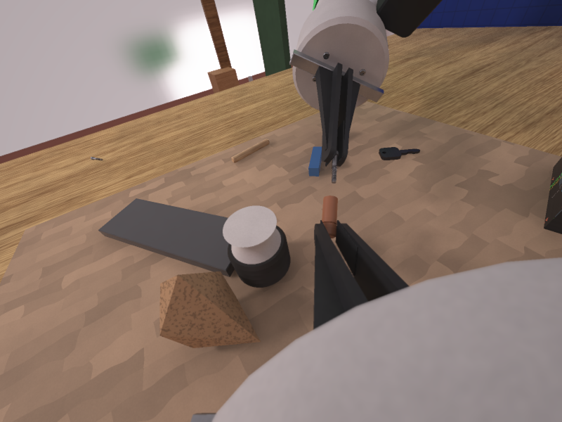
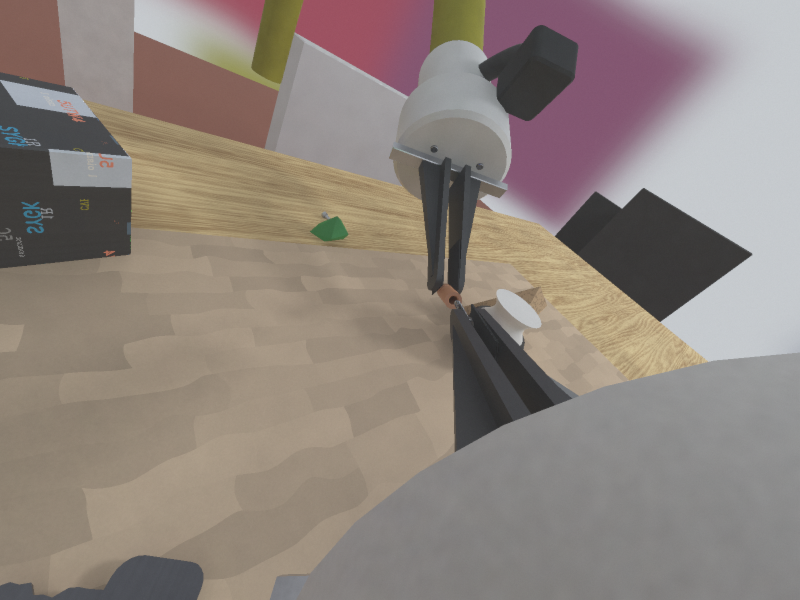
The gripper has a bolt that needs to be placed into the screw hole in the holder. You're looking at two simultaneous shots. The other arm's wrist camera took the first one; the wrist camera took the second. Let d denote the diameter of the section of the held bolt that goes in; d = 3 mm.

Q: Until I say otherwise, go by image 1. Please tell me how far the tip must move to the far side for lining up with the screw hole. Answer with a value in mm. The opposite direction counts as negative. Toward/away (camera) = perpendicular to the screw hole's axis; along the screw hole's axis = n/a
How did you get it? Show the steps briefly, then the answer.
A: Image 1: tip at (333, 182), screw hole at (330, 198)
Image 2: tip at (457, 303), screw hole at (453, 300)
Let g be the gap along the axis, d the offset away from image 1's camera, and s the offset to the right in image 1
s ≈ 1.4 mm
In image 1 it looks 10.3 mm out along the axis: 0.9 g - 0.43 d = 10.3
In image 2 it looks 0.4 mm across the axis (right is positive): -0.94 d - 0.34 s = 0.4
Solving: g = 11.0 mm, d = -0.9 mm
Answer: 0.9
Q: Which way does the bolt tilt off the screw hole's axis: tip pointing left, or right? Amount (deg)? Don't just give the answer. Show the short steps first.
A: Tip at (333, 182)
20 mm back along its center line: (334, 157)
If it were straight, that would be at (335, 155)
The difference has a component of 0.3 px left
At about 1.55 px/mm, that's 0.3 / 1.55 = 0.2 mm
Its rear end leans asin(0.2 / 20) = 1° that way, so its tip points right
Answer: 1 deg right
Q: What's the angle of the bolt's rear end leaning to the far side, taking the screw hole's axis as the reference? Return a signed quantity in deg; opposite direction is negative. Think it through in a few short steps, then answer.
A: Tip at (333, 182)
20 mm back along its center line: (334, 157)
If it were straight, that would be at (335, 155)
The difference has a component of 2.0 px to the far side
At about 0.91 px/mm, that's 2.0 / 0.91 = 2.2 mm
Its rear end leans asin(2.2 / 20) = 6° that way, so its tip points to the near side
Answer: 6
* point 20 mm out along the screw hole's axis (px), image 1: (332, 170)
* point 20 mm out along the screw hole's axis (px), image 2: (463, 311)
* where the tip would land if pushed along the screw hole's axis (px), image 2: (451, 297)
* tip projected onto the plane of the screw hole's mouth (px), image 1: (332, 198)
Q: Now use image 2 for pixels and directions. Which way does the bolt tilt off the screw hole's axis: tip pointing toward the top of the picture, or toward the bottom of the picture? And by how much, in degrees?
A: Unclear from this view: somewhere between 31 deg up and 8 deg down. A closer look or another angle would help.
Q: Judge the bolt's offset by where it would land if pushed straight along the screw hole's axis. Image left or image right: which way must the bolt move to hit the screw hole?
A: Image right
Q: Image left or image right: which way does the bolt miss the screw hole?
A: Image left
